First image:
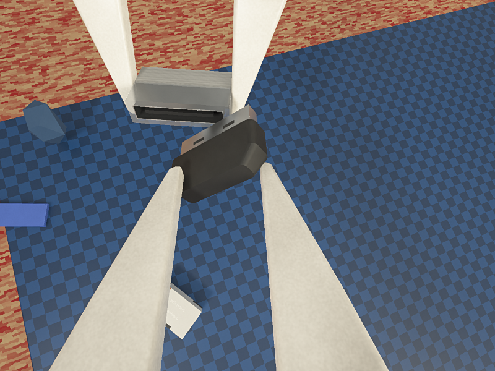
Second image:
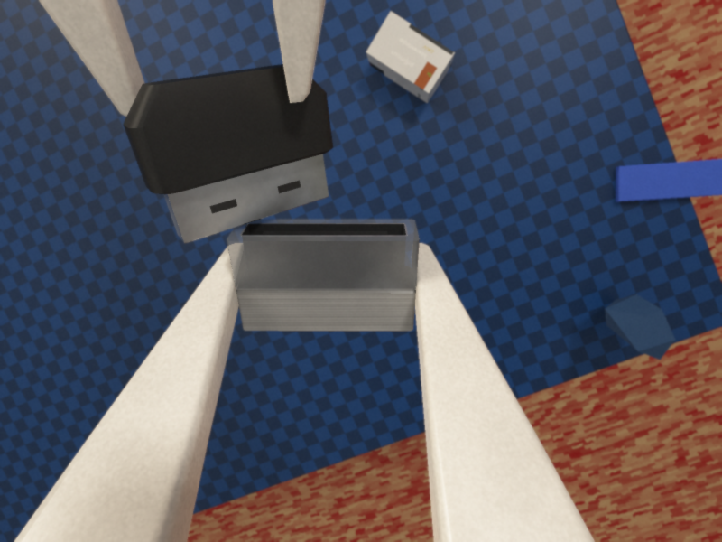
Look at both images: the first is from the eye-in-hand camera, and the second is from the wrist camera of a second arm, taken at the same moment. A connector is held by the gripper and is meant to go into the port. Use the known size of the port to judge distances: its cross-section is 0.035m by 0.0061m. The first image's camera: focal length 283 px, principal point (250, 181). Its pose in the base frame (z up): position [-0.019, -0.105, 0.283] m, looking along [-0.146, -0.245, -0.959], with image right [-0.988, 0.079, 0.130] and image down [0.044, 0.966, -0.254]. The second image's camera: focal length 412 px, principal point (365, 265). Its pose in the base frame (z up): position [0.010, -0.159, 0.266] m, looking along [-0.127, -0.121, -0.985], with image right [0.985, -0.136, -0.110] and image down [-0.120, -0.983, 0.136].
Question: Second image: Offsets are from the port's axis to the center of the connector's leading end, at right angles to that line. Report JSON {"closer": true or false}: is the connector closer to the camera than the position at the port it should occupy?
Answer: {"closer": false}
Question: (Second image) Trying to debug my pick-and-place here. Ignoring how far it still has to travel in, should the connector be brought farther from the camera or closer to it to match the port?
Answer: Closer
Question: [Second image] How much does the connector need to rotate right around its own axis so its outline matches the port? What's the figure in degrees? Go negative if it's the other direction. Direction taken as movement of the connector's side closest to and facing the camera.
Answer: -36
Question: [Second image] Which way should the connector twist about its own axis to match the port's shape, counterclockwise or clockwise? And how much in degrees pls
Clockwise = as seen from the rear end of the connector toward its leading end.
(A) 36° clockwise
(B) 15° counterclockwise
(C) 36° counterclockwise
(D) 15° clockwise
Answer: A
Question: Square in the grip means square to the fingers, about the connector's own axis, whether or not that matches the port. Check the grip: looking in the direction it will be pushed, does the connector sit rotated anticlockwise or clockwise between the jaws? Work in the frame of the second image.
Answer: It sits rotated anticlockwise between the jaws.
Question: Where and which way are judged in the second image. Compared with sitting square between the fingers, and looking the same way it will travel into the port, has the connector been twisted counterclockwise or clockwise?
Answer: counterclockwise
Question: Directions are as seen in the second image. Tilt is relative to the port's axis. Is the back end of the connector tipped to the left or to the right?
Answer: left
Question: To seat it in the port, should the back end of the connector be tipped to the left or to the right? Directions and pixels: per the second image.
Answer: right
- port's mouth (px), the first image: (179, 115)
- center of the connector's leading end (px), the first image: (217, 128)
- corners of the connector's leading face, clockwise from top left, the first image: (182, 141), (248, 103), (256, 113), (190, 148)
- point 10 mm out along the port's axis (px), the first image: (174, 132)
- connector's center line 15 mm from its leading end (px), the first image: (216, 155)
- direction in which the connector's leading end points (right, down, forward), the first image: [-0.04, -0.80, 0.60]
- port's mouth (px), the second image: (325, 229)
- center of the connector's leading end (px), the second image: (258, 215)
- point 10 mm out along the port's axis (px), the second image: (322, 185)
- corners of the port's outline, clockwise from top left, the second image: (248, 223), (404, 223), (406, 235), (241, 235)
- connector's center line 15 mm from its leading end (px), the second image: (242, 148)
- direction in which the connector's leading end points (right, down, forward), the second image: [0.09, 0.86, 0.50]
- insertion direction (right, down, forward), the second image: [0.00, 0.87, 0.49]
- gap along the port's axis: 0.002 m
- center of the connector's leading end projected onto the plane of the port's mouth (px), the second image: (259, 221)
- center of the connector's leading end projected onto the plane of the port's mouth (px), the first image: (217, 125)
